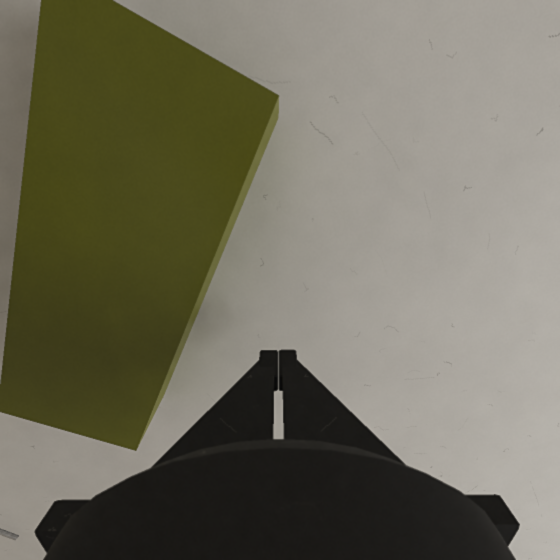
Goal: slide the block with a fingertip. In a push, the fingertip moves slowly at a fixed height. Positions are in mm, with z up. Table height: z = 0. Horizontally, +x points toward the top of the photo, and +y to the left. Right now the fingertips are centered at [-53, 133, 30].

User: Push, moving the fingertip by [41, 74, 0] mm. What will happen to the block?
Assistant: It slides along with almost no turn.
